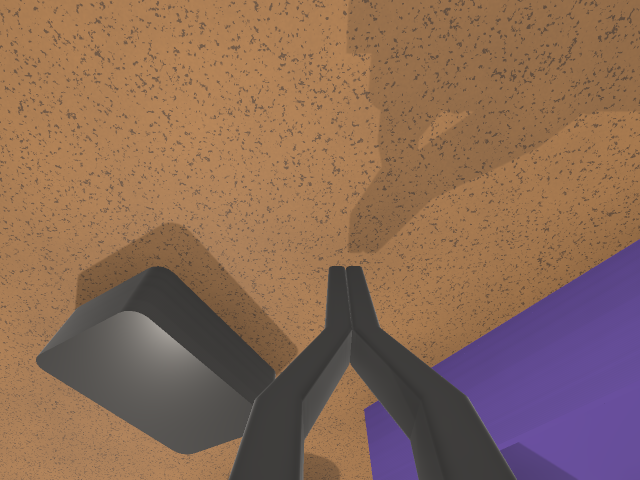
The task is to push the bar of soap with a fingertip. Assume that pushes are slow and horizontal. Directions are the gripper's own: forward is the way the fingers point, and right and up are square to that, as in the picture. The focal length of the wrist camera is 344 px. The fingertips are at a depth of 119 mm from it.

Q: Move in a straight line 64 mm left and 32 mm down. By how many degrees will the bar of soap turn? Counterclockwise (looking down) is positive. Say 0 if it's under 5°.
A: 12

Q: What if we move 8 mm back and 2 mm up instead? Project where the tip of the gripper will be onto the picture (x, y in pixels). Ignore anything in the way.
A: (346, 297)
